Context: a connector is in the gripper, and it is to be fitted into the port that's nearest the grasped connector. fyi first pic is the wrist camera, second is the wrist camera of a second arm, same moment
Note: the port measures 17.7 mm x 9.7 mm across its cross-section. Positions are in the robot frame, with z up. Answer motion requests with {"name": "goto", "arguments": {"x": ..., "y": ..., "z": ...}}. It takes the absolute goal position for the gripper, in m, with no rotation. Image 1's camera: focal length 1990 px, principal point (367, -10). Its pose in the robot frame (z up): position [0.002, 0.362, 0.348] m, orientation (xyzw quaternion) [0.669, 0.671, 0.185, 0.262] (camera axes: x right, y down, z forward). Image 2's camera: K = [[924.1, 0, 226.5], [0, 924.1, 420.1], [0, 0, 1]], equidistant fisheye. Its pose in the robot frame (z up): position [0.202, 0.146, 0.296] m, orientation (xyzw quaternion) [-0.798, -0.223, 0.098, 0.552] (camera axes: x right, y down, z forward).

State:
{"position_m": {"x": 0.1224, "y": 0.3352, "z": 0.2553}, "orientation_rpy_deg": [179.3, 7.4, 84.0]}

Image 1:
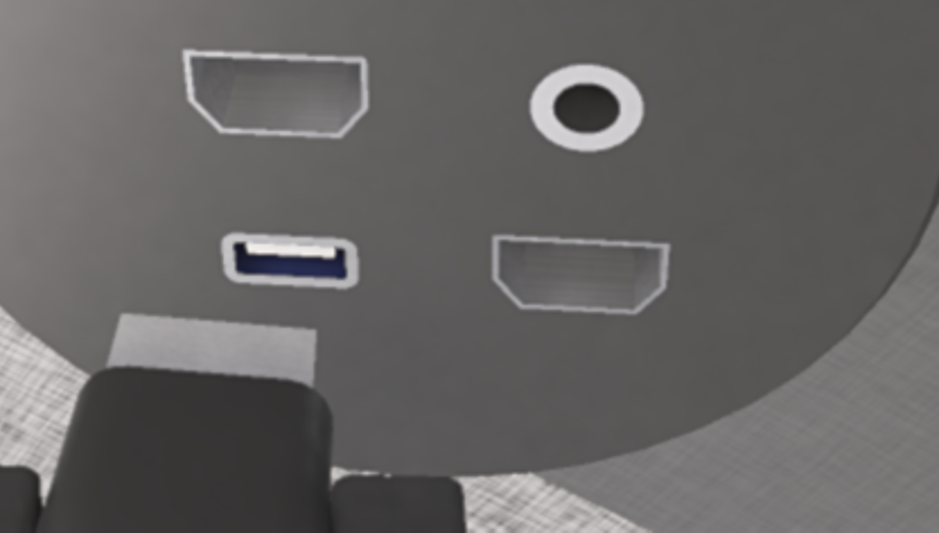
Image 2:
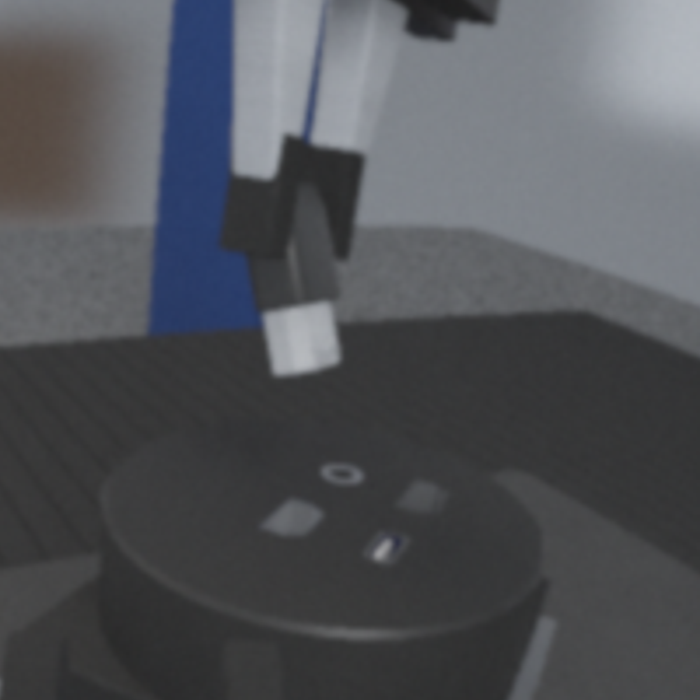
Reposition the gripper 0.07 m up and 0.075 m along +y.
{"name": "goto", "arguments": {"x": 0.1224, "y": 0.4102, "z": 0.3253}}

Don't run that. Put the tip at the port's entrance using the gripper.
{"name": "goto", "arguments": {"x": 0.1235, "y": 0.3351, "z": 0.2168}}

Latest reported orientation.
[179.3, 7.4, 84.0]
